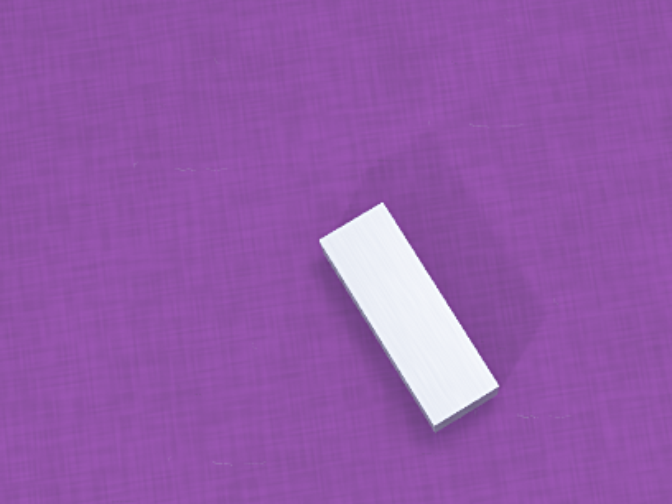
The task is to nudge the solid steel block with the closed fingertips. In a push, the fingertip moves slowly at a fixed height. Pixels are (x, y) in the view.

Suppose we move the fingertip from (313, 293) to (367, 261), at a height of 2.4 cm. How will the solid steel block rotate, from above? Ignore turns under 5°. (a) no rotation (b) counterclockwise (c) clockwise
c

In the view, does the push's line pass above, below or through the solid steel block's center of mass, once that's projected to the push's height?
Above it

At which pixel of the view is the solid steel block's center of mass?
(409, 318)

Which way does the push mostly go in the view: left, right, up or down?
right
